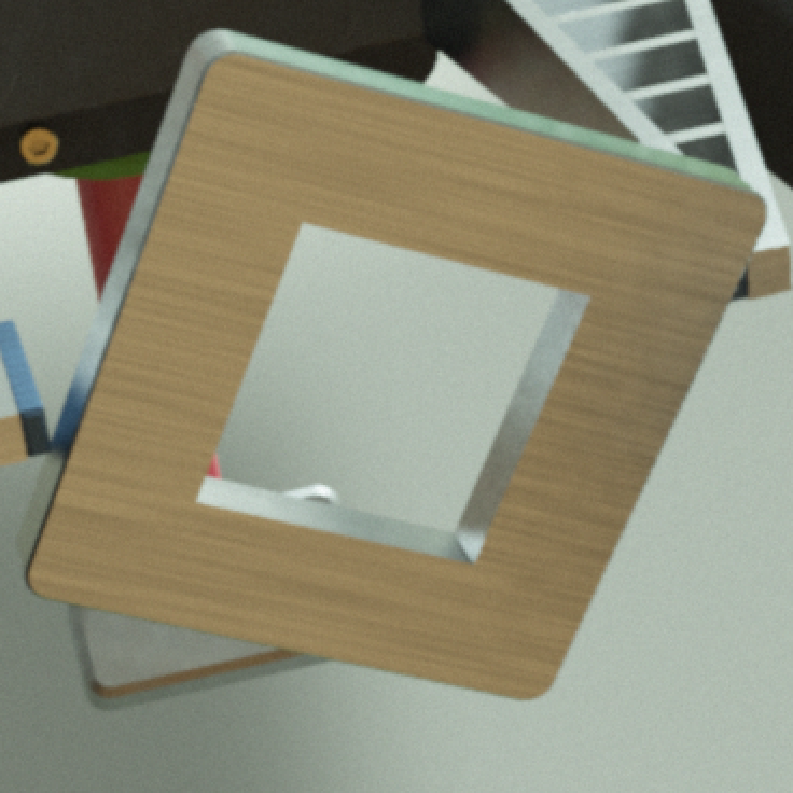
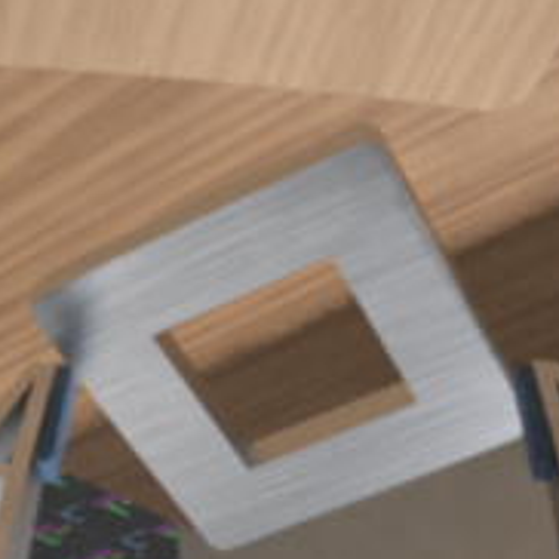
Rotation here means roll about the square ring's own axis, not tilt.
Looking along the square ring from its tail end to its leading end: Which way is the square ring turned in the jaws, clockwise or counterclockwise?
counterclockwise
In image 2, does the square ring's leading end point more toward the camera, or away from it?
away
